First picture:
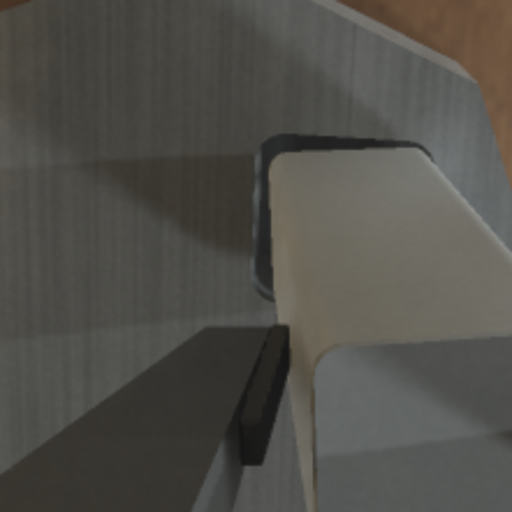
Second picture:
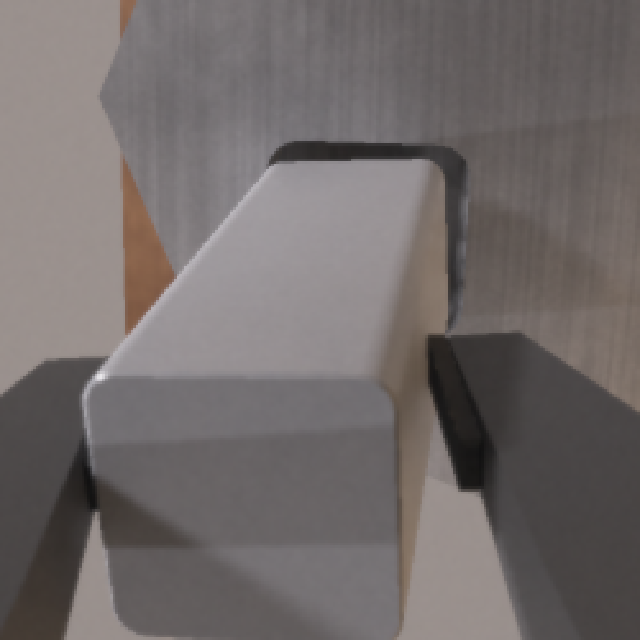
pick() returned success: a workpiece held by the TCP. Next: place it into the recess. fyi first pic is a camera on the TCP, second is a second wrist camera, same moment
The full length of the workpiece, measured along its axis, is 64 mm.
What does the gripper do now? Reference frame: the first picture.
Swing the workpiece's back end 5° to the left, pivoting on its tip. Twist it 4° clockwise, as seen from its back end. Move the workpiece 0.001 m to the left. Then guide it straight in.

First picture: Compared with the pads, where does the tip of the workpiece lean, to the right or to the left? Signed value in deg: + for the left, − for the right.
10
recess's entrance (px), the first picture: (342, 223)
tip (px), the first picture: (351, 226)
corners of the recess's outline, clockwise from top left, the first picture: (256, 131), (437, 142), (422, 309), (250, 302)
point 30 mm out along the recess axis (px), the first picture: (347, 301)
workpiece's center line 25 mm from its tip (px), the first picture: (378, 290)
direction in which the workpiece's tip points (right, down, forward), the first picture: [-0.17, -0.29, 0.94]
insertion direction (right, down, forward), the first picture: [-0.08, -0.29, 0.95]
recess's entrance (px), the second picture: (366, 241)
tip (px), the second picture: (356, 248)
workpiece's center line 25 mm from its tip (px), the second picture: (326, 322)
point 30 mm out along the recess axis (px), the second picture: (361, 331)
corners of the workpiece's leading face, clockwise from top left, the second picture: (261, 162), (444, 158), (448, 333), (273, 333)
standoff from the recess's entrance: 0.002 m
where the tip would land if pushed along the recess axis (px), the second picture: (356, 243)
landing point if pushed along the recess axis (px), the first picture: (350, 222)

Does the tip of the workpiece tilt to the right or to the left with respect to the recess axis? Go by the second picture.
right
